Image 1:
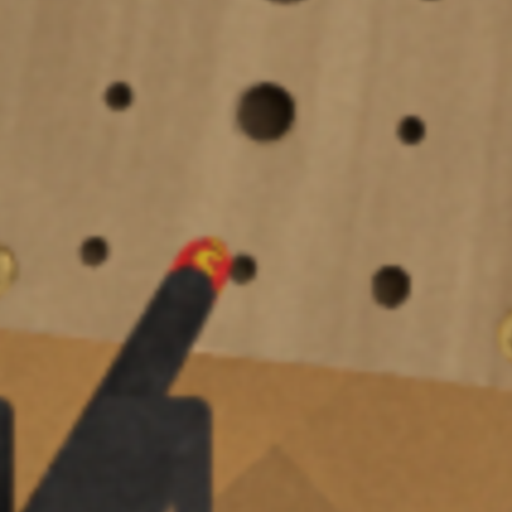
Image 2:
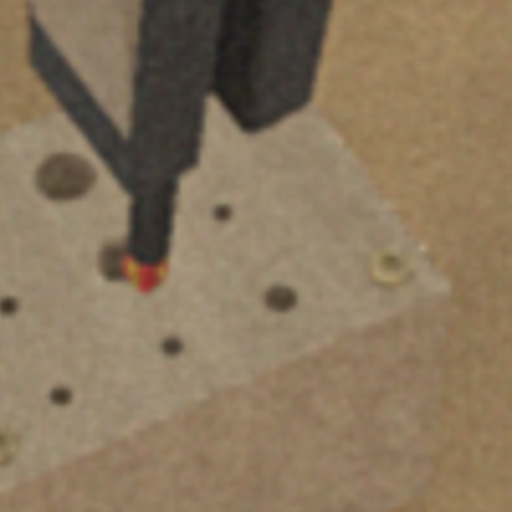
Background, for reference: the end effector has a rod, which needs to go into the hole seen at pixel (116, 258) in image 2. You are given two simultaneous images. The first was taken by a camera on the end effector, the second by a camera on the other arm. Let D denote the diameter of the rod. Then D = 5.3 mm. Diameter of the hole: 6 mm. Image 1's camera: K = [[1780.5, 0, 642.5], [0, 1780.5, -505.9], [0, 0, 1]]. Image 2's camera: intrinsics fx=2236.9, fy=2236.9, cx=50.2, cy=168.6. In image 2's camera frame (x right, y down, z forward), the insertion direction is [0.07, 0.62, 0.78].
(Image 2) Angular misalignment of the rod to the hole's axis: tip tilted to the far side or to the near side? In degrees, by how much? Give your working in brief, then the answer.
Tip at [144, 282]
20 mm back along its center line: [153, 201]
If it were straight, that would be at [137, 179]
The difference has a component of 21.6 px to the near side
At about 6.92 px/mm, that's 21.6 / 6.92 = 3.1 mm
Its back end leans asin(3.1 / 20) = 9° that way, so its tip points to the far side
=> far side, 9°
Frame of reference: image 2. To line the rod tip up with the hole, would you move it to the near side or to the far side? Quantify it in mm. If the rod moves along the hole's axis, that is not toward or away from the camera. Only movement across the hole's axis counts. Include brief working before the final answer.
Image 2: tip at [144, 282], hole at [116, 258]
Image 1: tip at [211, 252], hole at [264, 113]
Let g be the gap along the axis, d the offset away from image 2's camera, and s the offset to the right in image 2
s ≈ 3.2 mm
In image 2 it looks -3.1 mm out along the axis: 0.59 g + 0.8 d - 0.01 s = -3.1
In image 1 it looks 11.4 mm out along the axis: 0.24 g - 0.91 d - 0.34 s = 11.4
Solving: g = 9.9 mm, d = -11.1 mm
=> far side, 11.1 mm
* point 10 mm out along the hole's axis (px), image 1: [244, 130]
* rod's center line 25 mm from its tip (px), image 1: [138, 380]
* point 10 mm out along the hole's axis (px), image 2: [112, 211]
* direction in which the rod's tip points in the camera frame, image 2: [-0.01, 0.50, 0.87]
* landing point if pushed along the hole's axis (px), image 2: [147, 328]
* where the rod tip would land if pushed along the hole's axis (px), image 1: [233, 228]
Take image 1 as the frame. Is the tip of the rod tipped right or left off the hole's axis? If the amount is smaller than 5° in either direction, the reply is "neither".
neither
